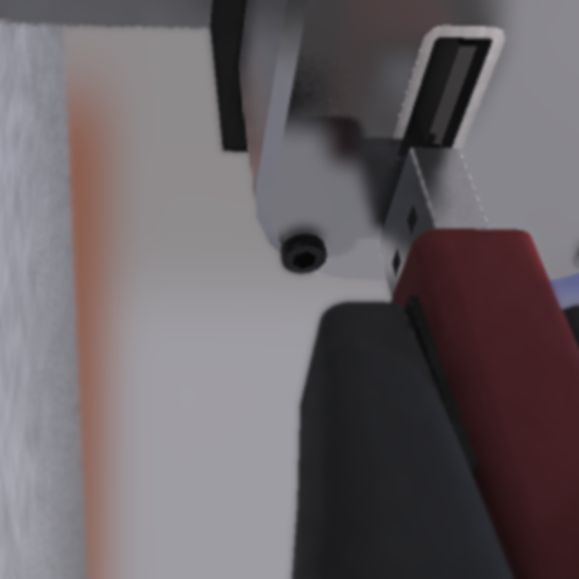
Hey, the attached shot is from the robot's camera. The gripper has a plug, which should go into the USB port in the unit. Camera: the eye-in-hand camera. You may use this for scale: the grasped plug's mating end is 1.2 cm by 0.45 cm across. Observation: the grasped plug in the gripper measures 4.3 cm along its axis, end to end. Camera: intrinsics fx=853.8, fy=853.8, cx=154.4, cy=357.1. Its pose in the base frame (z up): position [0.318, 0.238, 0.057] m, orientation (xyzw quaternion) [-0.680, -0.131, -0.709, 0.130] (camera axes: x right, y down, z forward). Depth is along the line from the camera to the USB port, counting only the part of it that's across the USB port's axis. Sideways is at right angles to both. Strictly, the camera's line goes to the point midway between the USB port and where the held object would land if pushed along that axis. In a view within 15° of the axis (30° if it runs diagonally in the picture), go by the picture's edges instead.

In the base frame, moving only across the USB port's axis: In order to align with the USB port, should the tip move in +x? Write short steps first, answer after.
Move right ≈ 4.5 mm, along [-0.48, 0.15, 0.87]
Move away from the camera ≈ -8.6 mm, along [0.83, -0.25, 0.50]
x: 4.5 × -0.48 + -8.6 × 0.83 = -9.3 mm
Final answer: no

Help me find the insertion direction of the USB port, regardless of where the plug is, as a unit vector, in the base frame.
[0.29, 0.96, 0.00]

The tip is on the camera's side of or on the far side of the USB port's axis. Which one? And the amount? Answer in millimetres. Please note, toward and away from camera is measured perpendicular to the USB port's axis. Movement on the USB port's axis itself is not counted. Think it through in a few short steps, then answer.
Tip at (416, 198), USB port at (441, 102)
Gap along the axis ≈ 1.0 mm
Pushed straight in, it lands at (413, 191)
Its miss has a component of 72.4 px away from the camera
Scale that way ≈ 8.45 px/mm
Offset = 72.4 / 8.45 = 8.6 mm
Final answer: far side, 8.6 mm

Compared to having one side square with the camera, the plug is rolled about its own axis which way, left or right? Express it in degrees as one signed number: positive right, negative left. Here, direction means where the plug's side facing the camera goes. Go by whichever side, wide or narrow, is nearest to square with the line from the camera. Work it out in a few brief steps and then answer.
Across its tip, its midline runs from (392, 198) to (439, 199)
Square to the camera, that would run from (391, 207) to (440, 190)
So it's rolled about 28° right
Final answer: 28

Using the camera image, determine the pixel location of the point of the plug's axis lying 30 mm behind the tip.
(503, 482)

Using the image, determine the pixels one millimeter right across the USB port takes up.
12.8

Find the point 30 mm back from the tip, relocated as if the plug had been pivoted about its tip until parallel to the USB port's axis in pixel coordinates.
(503, 482)
